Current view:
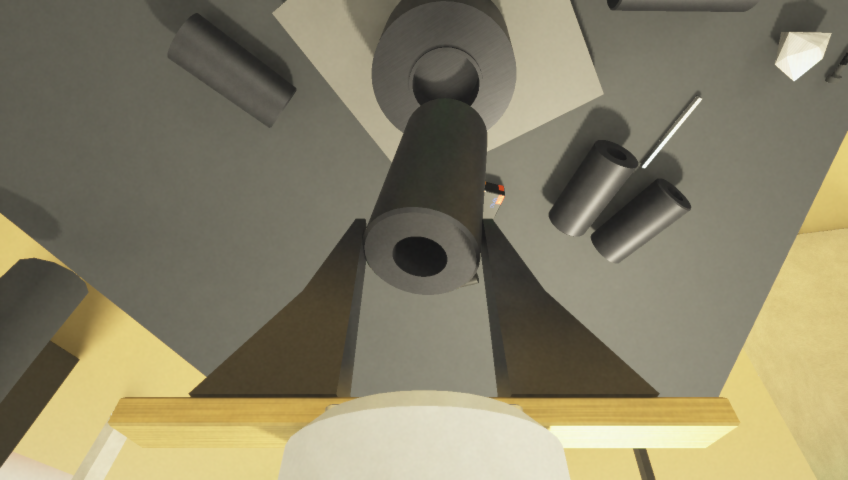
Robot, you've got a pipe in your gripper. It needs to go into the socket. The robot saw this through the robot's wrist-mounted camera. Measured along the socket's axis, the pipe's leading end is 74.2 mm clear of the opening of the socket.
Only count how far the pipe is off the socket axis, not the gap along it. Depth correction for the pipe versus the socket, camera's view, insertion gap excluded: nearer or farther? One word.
farther
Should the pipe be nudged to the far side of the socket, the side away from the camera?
Yes
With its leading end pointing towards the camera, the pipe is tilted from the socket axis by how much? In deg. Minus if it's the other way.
-2
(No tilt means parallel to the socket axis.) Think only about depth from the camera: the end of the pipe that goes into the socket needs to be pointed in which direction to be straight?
Toward the camera
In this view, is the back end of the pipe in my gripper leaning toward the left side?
Yes
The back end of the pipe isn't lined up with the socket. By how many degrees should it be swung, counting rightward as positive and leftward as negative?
+5°
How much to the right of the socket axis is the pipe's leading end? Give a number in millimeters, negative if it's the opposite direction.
1.4
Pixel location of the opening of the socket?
[445, 85]
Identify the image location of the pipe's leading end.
[445, 138]
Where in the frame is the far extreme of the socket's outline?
[444, 116]
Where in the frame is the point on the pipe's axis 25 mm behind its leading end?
[439, 169]
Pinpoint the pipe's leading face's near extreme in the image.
[448, 98]
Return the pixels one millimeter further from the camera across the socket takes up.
1.7
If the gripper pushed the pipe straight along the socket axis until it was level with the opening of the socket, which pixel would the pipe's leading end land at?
[448, 70]
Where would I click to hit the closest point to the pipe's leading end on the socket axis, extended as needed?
[441, 156]
